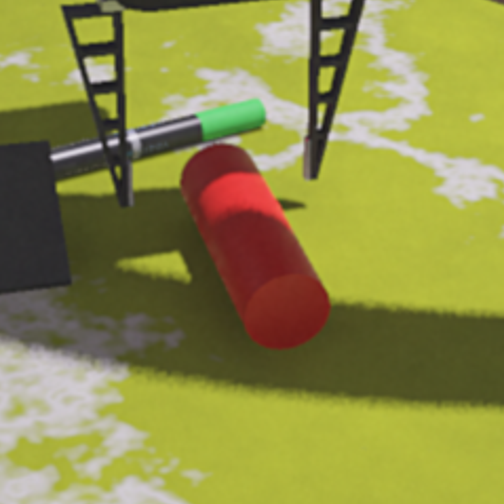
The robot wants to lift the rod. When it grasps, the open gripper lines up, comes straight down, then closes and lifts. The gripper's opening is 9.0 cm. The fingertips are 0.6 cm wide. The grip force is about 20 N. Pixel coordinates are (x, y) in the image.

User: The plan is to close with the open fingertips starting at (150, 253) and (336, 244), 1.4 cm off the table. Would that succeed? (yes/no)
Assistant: yes
